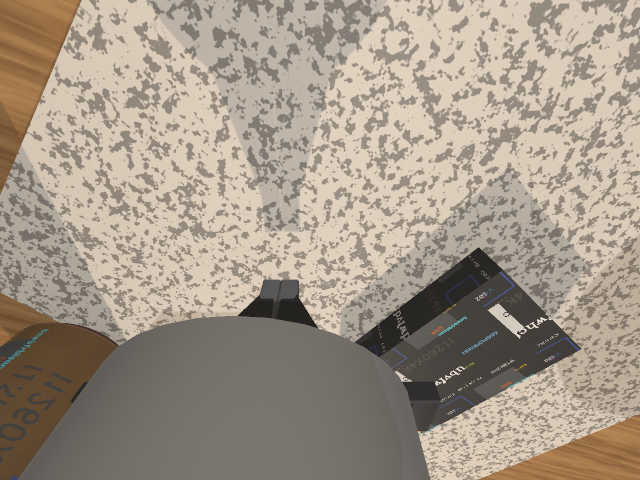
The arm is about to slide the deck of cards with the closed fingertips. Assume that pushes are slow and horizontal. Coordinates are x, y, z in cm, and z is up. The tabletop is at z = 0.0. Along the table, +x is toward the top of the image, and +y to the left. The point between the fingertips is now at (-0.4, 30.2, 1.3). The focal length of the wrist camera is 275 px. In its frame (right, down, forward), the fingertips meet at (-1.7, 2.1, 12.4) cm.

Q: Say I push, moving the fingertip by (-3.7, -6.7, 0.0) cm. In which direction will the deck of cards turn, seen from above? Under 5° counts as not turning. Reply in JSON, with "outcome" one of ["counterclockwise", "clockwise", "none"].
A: {"outcome": "none"}
